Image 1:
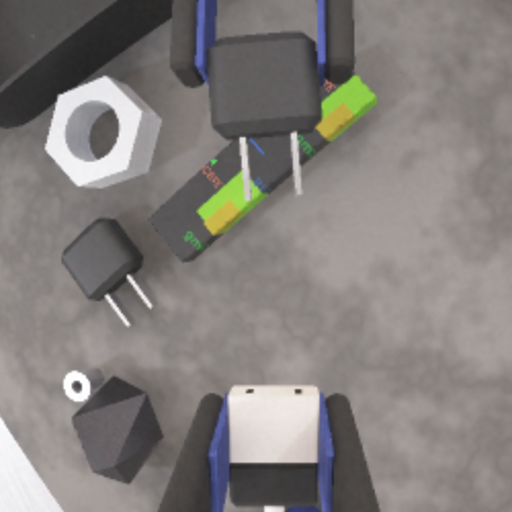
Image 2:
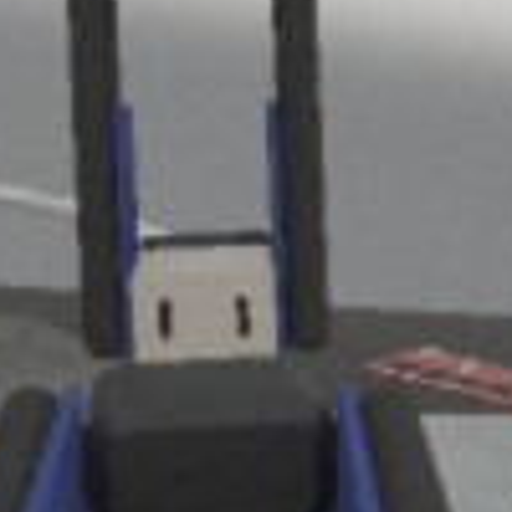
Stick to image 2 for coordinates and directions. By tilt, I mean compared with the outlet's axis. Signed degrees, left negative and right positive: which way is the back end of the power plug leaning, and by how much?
+4°

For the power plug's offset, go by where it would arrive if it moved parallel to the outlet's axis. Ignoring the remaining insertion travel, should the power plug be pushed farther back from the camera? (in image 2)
Yes.

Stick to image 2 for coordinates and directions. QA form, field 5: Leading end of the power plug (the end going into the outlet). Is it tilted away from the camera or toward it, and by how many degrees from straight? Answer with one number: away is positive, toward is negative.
7°

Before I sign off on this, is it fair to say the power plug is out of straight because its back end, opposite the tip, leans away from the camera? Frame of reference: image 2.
No

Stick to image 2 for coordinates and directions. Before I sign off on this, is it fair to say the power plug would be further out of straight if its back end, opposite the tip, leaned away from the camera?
No
